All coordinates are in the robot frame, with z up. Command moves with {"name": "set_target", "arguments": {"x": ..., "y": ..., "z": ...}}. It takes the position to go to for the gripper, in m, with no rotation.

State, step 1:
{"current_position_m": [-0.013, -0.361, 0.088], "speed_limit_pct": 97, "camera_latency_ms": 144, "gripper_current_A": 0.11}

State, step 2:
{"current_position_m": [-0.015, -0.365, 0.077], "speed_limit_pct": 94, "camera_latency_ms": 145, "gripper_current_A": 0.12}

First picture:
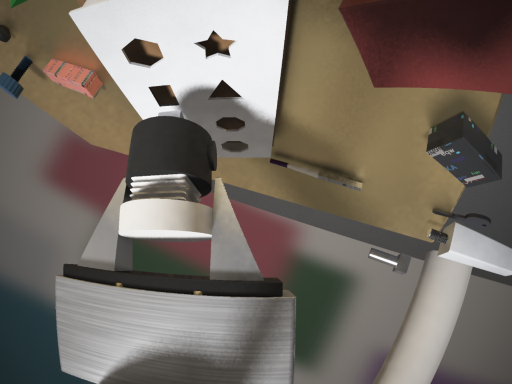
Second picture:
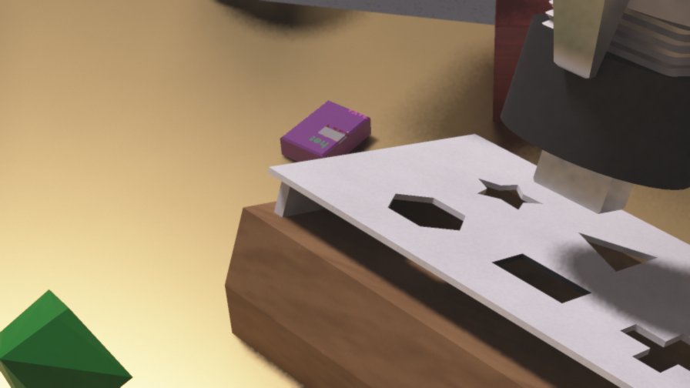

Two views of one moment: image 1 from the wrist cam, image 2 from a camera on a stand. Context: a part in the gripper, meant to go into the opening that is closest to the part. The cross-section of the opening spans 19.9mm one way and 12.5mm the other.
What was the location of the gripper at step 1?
[-0.013, -0.361, 0.088]
